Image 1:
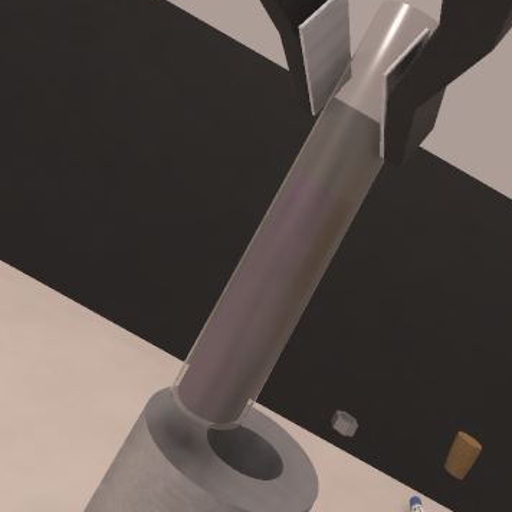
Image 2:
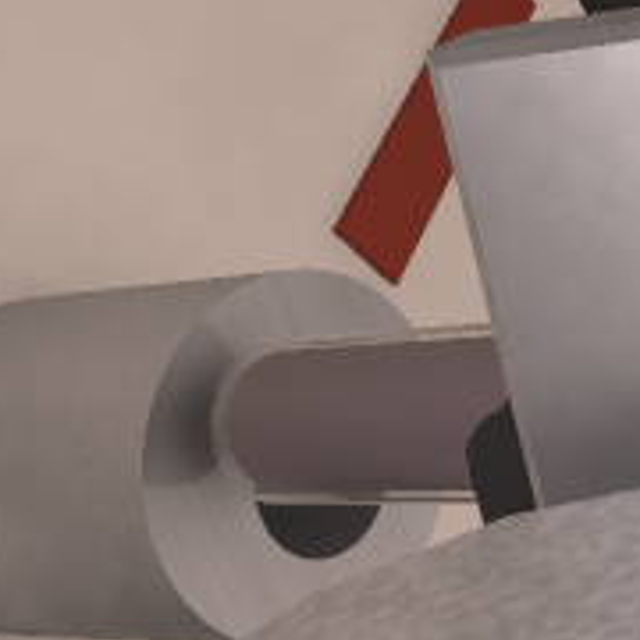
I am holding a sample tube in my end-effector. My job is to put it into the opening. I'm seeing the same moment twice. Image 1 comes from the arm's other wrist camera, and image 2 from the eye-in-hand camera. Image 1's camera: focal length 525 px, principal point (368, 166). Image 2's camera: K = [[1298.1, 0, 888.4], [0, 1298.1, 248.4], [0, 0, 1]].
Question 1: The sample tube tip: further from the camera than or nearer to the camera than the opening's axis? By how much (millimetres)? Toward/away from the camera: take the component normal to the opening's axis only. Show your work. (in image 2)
Image 2: leading end at (280, 420), opening at (324, 474)
Image 1: leading end at (206, 406), opening at (245, 449)
Let g be the gap along the axis, d the offset away from image 2's camera, and s the offset downward in image 2
s ≈ -8.0 mm
In image 2 it looks -6.1 mm out along the axis: 0.68 g + 0.74 d + 0.02 s = -6.1
In image 1 it looks 4.1 mm out along the axis: 0.91 g + 0.33 d - 0.27 s = 4.1
Solving: g = 7.6 mm, d = -15.0 mm
=> Nearer, 15.0 mm
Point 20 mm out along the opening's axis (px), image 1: (280, 388)
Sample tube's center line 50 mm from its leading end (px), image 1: (290, 250)
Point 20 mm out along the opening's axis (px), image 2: (425, 472)
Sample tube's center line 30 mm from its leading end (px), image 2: (438, 414)
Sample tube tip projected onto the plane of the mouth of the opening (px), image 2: (242, 422)
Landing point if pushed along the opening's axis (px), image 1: (192, 430)
